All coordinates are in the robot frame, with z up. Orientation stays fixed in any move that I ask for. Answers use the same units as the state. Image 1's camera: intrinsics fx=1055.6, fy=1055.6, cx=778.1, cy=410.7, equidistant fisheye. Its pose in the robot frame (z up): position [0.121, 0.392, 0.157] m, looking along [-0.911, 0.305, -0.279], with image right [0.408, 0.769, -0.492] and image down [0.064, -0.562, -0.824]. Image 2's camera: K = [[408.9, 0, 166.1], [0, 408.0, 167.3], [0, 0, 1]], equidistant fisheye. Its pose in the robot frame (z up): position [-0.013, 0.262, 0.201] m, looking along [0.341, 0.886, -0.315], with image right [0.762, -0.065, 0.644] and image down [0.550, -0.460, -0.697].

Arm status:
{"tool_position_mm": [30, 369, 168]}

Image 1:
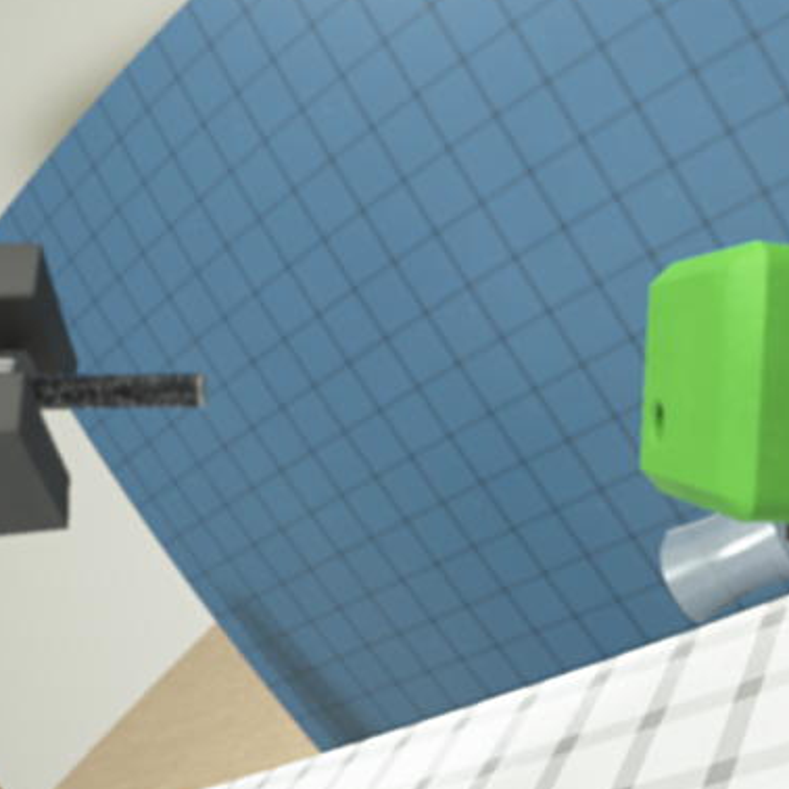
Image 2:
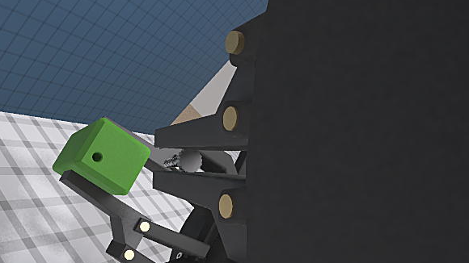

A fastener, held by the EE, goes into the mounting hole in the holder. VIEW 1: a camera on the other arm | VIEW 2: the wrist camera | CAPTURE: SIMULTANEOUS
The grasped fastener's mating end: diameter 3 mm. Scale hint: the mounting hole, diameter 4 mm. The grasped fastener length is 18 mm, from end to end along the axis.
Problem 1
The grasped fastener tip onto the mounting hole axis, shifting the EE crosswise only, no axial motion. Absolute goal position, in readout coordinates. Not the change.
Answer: [18, 368, 166]

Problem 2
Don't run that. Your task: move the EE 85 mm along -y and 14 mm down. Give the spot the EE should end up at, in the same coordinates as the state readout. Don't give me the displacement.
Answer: [30, 284, 154]
